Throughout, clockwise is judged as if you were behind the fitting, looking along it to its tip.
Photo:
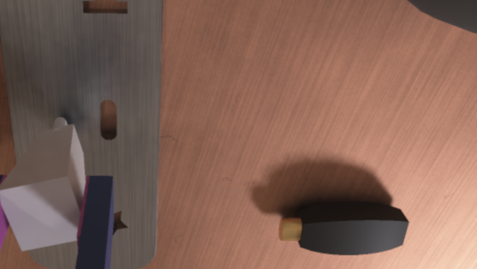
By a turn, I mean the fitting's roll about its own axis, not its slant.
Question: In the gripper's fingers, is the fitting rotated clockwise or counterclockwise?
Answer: Counterclockwise
